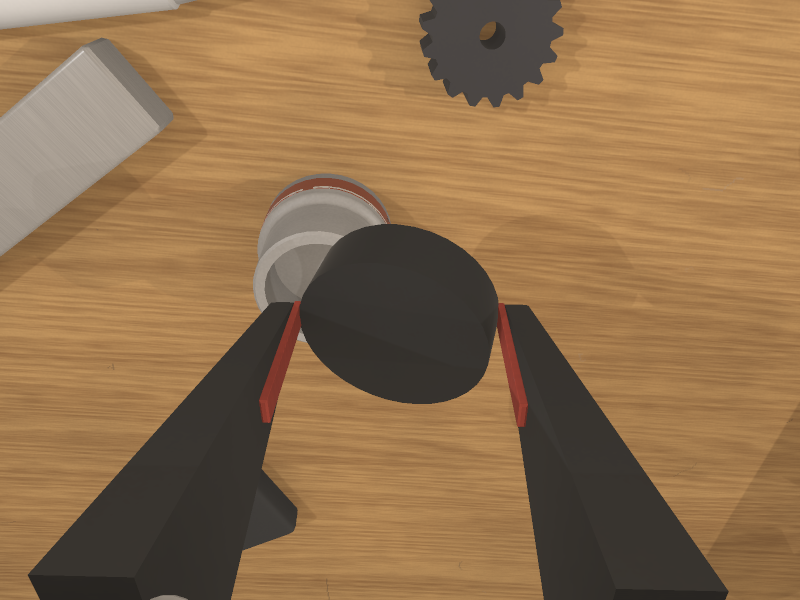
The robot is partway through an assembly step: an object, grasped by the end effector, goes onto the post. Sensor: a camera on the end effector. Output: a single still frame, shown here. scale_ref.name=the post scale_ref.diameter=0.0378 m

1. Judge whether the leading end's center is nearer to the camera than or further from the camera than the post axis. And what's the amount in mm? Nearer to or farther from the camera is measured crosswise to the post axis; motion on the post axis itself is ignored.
Nearer, 18 mm
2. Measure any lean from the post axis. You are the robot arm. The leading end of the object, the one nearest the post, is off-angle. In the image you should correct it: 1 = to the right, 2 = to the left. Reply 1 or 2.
2
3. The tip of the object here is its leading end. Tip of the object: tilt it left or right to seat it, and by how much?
Left by 16°
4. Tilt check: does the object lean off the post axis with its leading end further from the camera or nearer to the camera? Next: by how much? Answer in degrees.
Nearer, 12 degrees
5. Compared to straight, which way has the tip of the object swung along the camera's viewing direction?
Toward the camera
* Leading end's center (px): (407, 299)
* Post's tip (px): (319, 292)
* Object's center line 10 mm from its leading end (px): (395, 329)
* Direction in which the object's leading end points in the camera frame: [0.27, -0.66, 0.70]
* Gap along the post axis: 30 mm
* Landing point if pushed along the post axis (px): (402, 239)
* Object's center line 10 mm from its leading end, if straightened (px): (409, 324)
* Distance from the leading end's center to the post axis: 29 mm
